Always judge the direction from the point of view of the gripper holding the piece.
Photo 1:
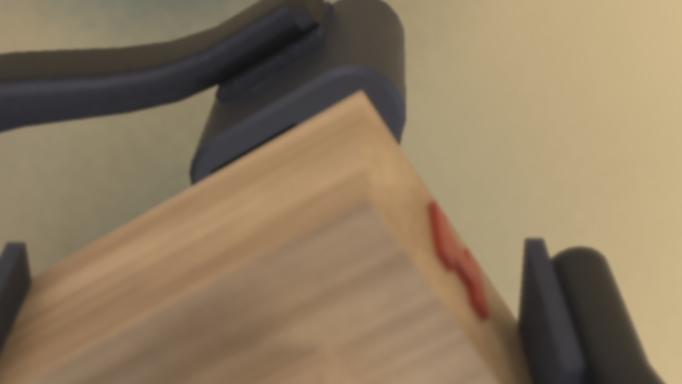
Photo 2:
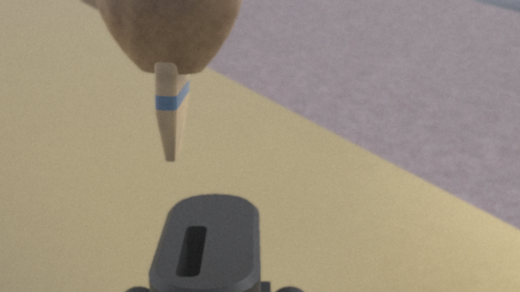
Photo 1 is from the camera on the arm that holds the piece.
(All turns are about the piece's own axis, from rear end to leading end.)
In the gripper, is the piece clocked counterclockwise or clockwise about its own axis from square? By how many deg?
32° counterclockwise
